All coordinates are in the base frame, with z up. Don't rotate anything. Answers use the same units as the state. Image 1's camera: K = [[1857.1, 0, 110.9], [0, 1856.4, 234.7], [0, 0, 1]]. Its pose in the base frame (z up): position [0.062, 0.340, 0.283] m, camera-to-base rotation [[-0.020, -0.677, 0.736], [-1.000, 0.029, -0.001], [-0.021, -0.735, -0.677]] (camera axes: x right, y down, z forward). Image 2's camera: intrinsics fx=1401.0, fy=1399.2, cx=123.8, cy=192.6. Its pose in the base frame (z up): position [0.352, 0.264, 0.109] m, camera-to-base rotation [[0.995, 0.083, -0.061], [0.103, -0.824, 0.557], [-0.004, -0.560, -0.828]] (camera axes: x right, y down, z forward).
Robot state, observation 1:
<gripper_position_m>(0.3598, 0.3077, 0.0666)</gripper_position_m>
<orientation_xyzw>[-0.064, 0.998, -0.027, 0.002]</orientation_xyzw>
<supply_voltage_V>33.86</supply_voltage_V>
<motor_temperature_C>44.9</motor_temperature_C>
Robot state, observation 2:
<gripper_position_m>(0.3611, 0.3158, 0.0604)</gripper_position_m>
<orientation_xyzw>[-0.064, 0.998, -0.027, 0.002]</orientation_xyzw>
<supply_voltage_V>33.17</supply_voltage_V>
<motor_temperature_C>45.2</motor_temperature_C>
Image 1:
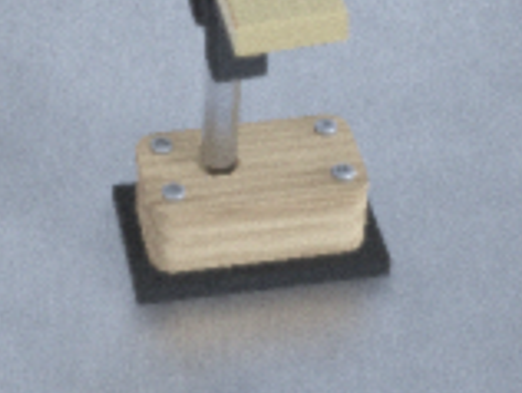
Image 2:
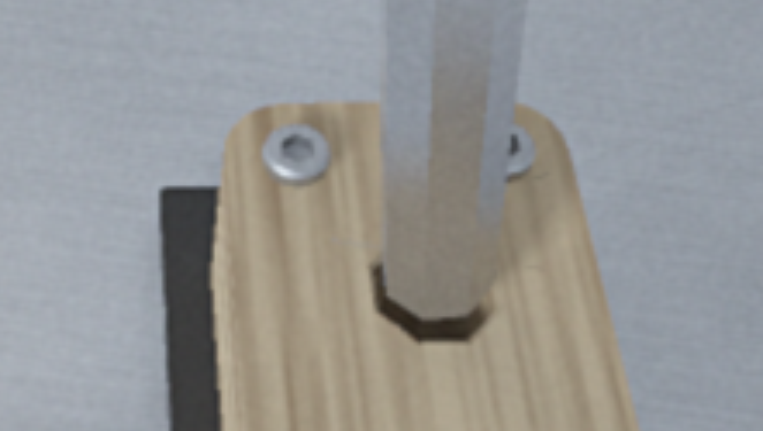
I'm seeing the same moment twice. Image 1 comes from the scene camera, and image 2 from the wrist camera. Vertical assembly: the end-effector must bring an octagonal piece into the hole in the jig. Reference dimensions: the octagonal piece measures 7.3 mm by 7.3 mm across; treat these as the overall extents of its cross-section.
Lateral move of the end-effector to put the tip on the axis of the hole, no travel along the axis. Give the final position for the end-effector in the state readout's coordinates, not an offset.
(0.3613, 0.3158, 0.0604)
